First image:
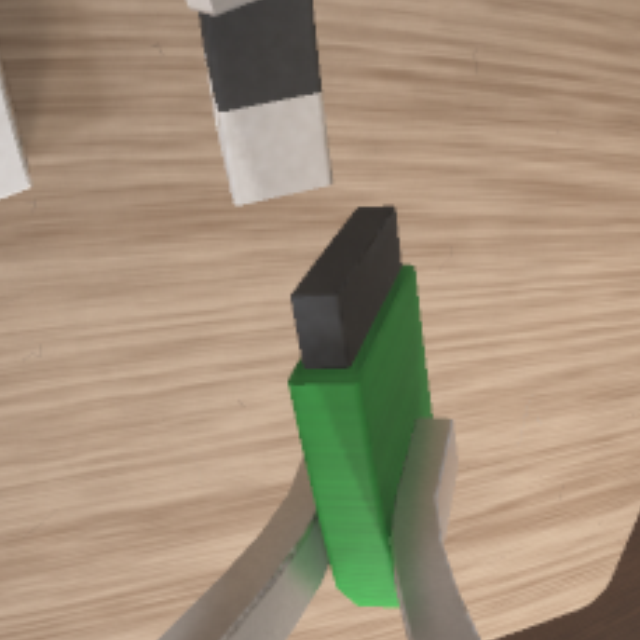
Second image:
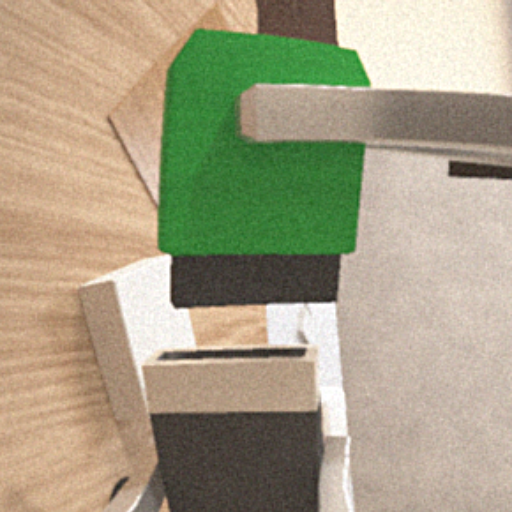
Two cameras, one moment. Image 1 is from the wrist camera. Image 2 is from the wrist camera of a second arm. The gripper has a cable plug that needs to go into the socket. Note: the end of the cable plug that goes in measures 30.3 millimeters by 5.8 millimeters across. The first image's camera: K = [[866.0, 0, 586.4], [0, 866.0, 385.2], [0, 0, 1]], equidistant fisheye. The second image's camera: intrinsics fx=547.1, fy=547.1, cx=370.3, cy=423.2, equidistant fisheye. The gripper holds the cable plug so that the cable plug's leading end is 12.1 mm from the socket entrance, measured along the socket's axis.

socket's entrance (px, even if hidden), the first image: (265, 147)
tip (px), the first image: (348, 244)
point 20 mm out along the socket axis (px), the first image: (290, 288)
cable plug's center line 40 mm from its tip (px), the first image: (389, 504)
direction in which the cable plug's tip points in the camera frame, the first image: [-0.02, -0.87, -0.50]
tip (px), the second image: (255, 302)
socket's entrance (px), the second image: (230, 353)
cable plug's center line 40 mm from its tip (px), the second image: (270, 78)
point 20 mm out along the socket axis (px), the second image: (222, 254)
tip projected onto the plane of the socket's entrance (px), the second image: (259, 365)
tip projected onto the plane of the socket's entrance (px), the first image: (336, 152)

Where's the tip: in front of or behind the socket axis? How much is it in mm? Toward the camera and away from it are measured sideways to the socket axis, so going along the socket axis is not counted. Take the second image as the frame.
in front, 9 mm

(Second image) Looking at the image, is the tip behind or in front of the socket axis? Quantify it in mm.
in front, 9 mm

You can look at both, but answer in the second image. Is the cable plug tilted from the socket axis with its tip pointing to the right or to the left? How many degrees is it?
left, 6 deg

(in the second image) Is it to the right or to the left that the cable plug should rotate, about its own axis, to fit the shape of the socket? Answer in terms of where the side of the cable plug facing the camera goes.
left

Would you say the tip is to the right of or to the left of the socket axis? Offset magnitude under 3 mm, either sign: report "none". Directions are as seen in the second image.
right

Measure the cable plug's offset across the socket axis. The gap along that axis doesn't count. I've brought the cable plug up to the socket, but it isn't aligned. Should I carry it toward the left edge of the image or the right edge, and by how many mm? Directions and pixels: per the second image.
The left edge, 6 mm

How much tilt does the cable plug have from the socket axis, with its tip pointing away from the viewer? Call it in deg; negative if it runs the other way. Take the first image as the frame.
+6

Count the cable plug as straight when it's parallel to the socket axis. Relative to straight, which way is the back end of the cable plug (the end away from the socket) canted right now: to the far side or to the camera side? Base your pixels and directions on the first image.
Camera side
